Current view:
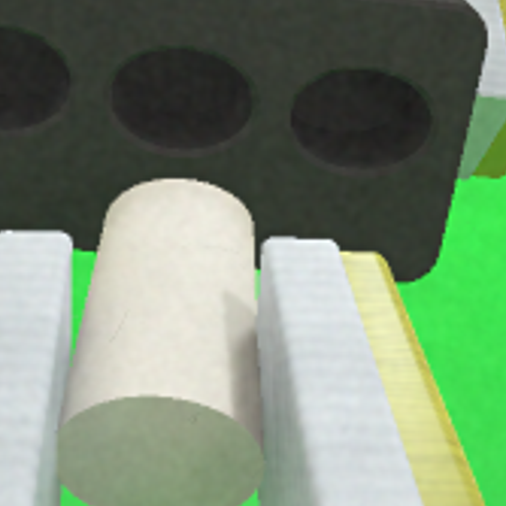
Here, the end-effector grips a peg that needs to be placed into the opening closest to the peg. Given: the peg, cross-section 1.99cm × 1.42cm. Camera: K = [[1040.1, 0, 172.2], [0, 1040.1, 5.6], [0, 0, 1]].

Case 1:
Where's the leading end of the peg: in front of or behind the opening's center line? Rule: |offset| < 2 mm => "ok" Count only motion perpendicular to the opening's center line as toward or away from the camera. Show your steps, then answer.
Tip at (179, 227), opening at (181, 102)
Gap along the axis ≈ 26.6 mm
Pushed straight in, it lands at (175, 143)
Its miss has a component of 41.1 px away from the viewer
Scale that way ≈ 5.85 px/mm
Offset = 41.1 / 5.85 = 7.0 mm
Answer: behind
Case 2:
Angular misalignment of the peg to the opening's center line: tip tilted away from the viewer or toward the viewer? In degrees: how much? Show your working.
If it were straight, the peg would be seen about 29° from end-on
It's seen about 28° from end-on
Its back end leans 29 - 28 = 1° toward the viewer, so its tip points away from the viewer
Answer: 1° away
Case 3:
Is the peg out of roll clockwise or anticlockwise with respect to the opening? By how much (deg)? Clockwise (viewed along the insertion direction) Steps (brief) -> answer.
Across its tip, its midline runs from (106, 222) to (252, 231)
Matched to the opening, that would run from (106, 216) to (251, 237)
So it's rolled about 5° anticlockwise
Answer: 5° anticlockwise
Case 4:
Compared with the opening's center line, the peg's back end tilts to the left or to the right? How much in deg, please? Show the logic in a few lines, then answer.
Tip at (179, 227)
30 mm back along its center line: (166, 363)
If it were straight, that would be at (186, 366)
The difference has a component of 19.6 px to the left
At about 9.38 px/mm, that's 19.6 / 9.38 = 2.1 mm
Its back end leans asin(2.1 / 30) = 4° that way, so its tip points to the right
Answer: 4° left
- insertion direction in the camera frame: [-0.02, -0.29, 0.96]
